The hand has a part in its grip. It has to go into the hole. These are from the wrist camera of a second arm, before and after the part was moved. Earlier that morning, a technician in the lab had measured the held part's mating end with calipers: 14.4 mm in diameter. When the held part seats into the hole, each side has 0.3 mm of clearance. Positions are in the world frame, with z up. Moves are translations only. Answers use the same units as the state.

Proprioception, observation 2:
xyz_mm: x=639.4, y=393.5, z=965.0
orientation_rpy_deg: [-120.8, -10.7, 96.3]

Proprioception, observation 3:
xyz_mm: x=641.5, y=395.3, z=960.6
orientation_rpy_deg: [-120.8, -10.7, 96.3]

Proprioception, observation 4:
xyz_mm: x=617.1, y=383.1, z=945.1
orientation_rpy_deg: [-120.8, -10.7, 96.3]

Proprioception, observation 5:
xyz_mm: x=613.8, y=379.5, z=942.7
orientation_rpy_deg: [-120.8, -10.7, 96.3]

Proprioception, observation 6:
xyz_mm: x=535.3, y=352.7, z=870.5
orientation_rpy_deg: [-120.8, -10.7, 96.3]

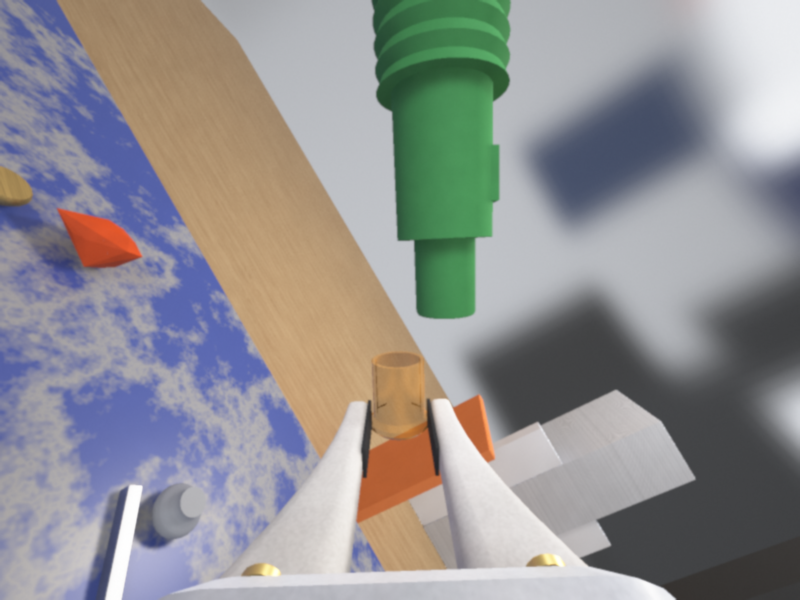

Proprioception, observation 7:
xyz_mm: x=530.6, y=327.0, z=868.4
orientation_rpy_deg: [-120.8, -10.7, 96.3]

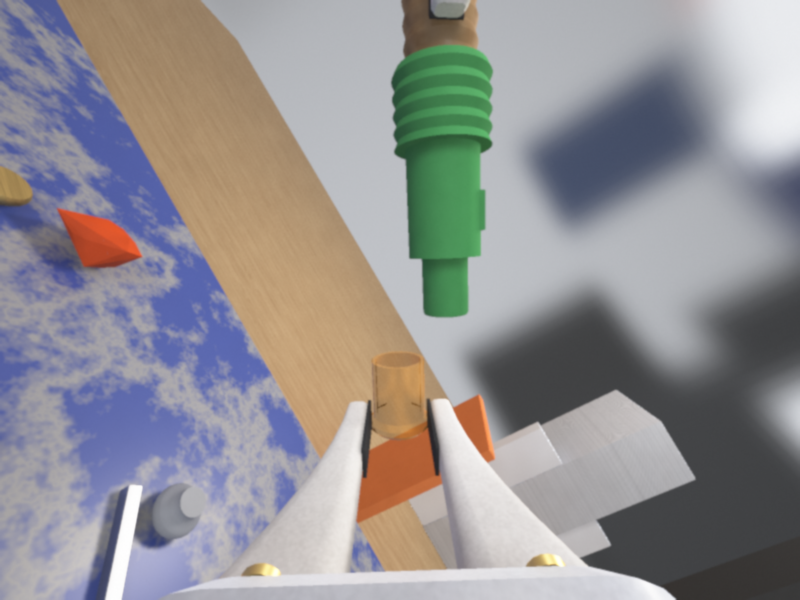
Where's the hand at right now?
x=530.6, y=327.0, z=868.4

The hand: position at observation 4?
x=617.1, y=383.1, z=945.1

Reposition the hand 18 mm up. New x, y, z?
x=530.6, y=327.0, z=886.4
